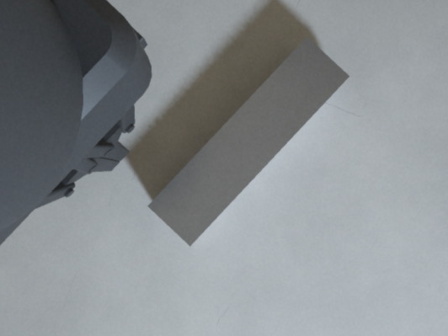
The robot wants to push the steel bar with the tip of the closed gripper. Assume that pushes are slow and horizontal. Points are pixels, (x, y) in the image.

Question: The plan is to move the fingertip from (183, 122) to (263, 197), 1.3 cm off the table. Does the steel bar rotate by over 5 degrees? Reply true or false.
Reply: true
